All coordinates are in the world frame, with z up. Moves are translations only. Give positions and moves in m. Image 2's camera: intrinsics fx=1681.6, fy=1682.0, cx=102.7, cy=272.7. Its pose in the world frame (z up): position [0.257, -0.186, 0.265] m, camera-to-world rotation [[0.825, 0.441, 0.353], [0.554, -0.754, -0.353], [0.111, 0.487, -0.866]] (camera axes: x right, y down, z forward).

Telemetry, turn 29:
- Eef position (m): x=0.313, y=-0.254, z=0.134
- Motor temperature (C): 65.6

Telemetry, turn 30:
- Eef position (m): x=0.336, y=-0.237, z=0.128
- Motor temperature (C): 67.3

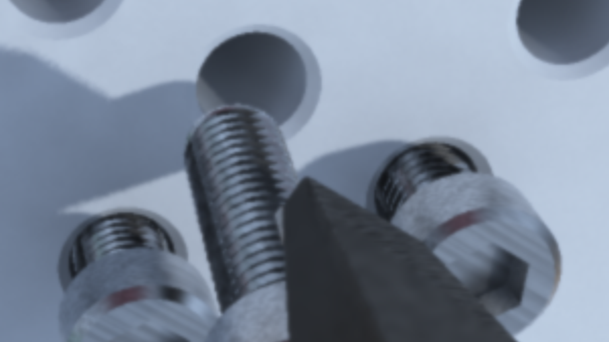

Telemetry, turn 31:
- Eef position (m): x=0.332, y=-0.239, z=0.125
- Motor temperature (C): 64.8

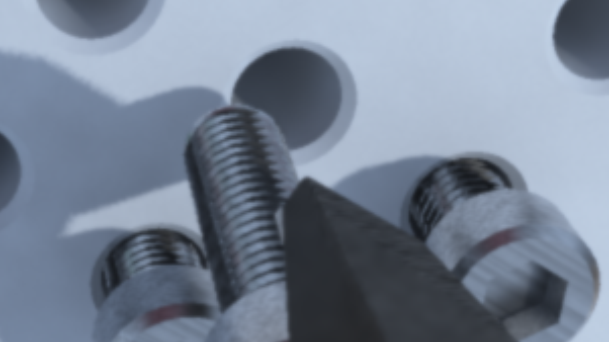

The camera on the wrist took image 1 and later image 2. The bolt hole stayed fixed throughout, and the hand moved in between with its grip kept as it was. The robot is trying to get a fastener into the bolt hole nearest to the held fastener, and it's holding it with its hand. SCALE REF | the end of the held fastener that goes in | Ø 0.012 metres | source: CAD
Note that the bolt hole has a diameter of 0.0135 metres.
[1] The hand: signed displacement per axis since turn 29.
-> x=0.019, y=0.015, z=-0.009

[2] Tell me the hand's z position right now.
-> 0.125 m
